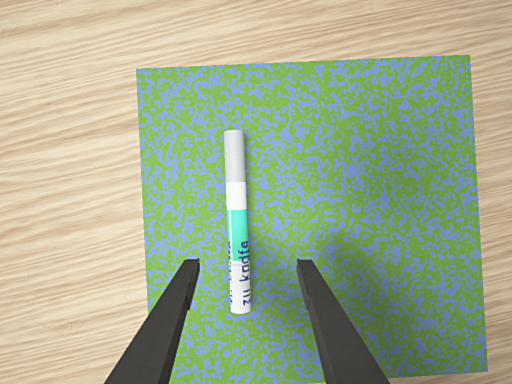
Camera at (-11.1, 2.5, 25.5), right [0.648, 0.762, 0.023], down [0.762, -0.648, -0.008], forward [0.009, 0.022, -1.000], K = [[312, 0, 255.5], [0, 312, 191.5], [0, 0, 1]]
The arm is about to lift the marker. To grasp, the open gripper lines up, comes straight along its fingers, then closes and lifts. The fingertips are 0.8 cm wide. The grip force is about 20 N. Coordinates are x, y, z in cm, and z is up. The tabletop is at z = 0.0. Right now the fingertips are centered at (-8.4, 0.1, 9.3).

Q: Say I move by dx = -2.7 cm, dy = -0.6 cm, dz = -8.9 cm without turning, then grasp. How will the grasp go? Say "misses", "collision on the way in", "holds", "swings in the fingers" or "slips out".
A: holds

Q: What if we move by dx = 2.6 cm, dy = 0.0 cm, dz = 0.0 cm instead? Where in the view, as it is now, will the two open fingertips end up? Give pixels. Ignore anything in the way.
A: (232, 302) and (329, 302)

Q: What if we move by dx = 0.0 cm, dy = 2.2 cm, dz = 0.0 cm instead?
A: (232, 236) and (328, 237)

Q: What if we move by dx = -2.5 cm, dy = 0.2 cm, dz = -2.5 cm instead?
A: (181, 220) and (266, 220)

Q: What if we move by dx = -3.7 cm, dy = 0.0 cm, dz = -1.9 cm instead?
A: (163, 208) and (250, 208)

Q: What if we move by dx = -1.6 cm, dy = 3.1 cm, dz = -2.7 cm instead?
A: (228, 200) and (311, 201)

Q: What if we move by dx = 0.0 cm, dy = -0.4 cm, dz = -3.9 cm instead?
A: (205, 254) and (283, 254)

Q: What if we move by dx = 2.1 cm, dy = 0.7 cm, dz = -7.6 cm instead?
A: (240, 256) and (306, 256)
